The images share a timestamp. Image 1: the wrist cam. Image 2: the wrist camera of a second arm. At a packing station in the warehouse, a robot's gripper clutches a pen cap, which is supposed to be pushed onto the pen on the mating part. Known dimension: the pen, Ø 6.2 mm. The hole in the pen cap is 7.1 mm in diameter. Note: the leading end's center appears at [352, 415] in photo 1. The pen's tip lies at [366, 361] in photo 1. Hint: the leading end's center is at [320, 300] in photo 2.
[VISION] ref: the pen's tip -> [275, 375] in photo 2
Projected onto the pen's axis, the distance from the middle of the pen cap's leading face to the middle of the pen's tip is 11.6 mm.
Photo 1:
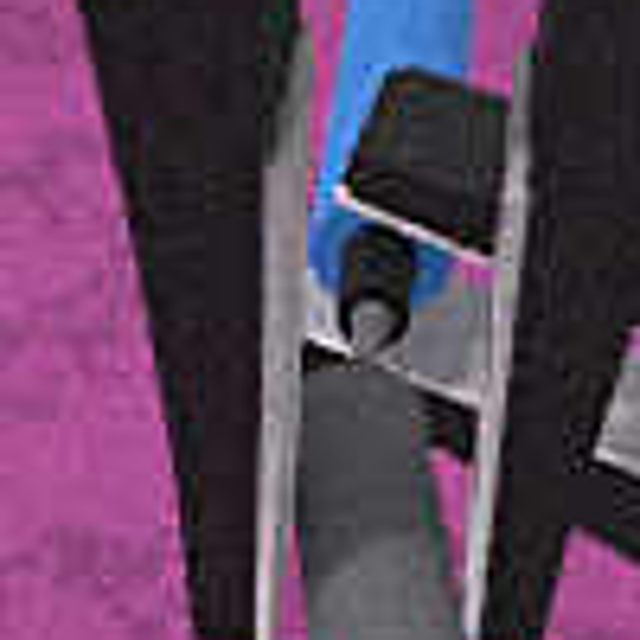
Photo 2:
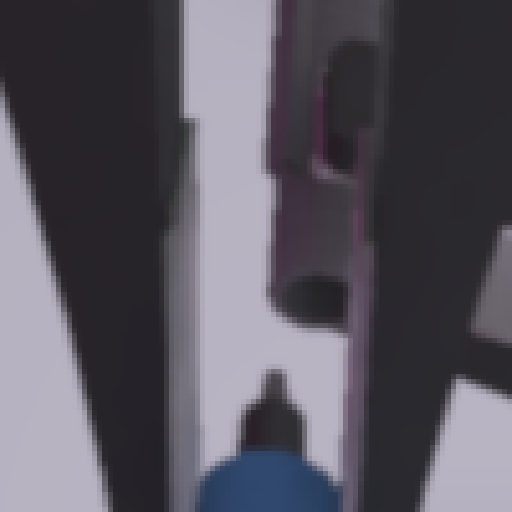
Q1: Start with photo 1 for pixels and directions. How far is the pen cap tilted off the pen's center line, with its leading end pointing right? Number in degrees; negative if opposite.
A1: -11
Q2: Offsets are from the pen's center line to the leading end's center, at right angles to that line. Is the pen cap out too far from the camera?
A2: No
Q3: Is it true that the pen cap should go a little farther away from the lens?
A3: Yes
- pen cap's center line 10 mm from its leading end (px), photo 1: [368, 513]
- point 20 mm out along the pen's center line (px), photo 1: [343, 537]
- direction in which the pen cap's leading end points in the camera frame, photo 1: [-0.16, -0.70, 0.70]
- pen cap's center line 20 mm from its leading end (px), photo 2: [329, 135]
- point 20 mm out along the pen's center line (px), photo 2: [283, 228]
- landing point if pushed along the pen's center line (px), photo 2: [317, 389]
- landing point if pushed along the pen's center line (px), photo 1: [365, 318]
